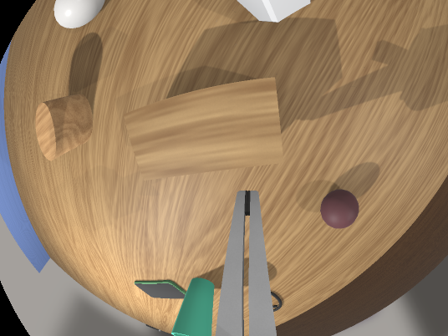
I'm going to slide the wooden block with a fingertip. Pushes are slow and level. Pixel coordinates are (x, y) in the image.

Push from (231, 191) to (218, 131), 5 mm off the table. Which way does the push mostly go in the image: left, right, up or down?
up

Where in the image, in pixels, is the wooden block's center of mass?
(207, 125)

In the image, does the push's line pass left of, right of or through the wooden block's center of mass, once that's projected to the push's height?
Through it

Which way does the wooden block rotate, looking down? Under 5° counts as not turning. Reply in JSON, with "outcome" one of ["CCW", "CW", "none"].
{"outcome": "none"}
